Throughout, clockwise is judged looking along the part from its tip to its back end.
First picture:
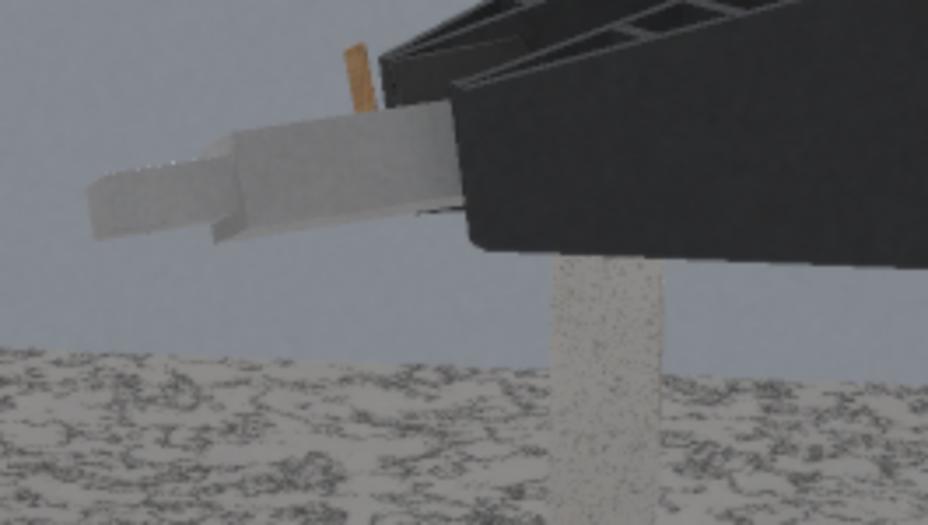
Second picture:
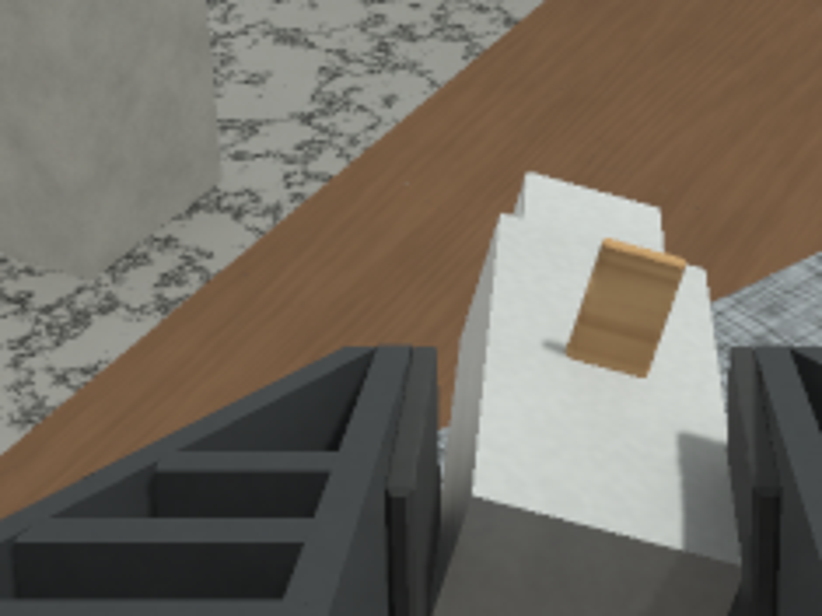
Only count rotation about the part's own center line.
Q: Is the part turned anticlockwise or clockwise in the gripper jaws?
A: anticlockwise
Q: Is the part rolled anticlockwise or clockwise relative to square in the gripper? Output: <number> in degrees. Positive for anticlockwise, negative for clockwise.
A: +17
